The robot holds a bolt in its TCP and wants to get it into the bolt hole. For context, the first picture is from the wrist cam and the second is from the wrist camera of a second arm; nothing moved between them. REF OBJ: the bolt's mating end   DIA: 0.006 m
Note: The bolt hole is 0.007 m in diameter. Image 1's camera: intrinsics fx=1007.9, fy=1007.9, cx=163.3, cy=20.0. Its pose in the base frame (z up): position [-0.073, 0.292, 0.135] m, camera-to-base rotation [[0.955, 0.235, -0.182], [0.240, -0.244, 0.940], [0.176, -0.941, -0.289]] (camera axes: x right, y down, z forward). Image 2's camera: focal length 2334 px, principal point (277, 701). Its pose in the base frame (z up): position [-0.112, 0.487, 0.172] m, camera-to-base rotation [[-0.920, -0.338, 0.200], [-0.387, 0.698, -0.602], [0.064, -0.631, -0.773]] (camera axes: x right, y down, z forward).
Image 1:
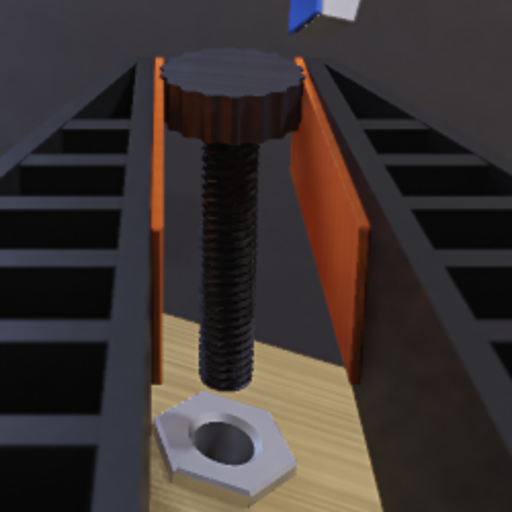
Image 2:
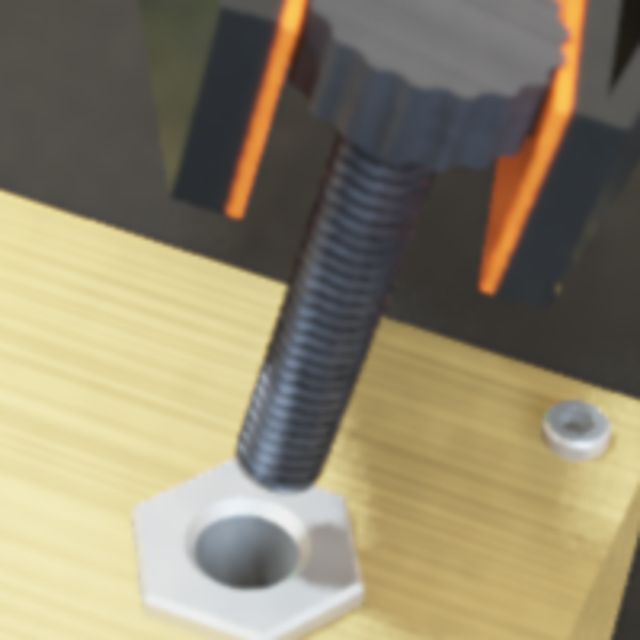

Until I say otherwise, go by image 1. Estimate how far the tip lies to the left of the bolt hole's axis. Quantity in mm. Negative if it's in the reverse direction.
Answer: 1.5

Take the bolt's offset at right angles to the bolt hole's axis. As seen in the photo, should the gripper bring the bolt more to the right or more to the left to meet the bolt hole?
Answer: It should bring it more to the right.

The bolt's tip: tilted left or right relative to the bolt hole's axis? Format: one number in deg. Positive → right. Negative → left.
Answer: 10.0

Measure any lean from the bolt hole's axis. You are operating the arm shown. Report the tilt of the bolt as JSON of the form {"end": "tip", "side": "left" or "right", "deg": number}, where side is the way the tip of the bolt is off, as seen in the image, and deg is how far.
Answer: {"end": "tip", "side": "right", "deg": 10.0}

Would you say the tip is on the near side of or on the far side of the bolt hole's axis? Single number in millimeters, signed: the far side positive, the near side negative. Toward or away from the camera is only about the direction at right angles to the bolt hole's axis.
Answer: -0.4

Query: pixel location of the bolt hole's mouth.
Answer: (225, 437)

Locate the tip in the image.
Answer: (225, 376)

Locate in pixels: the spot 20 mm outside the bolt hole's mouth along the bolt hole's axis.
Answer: (262, 281)

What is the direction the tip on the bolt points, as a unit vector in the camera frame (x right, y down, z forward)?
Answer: [0.00, 0.96, 0.29]

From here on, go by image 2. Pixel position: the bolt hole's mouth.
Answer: (247, 544)

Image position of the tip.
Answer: (277, 462)

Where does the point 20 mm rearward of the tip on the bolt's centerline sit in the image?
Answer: (361, 225)

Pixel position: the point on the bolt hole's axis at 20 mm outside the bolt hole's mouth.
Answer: (265, 313)

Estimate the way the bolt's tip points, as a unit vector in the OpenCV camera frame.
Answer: [-0.24, 0.59, 0.77]

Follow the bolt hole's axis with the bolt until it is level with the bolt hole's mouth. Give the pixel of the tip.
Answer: (270, 547)

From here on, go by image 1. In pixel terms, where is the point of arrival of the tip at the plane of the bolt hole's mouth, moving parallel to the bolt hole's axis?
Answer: (212, 436)
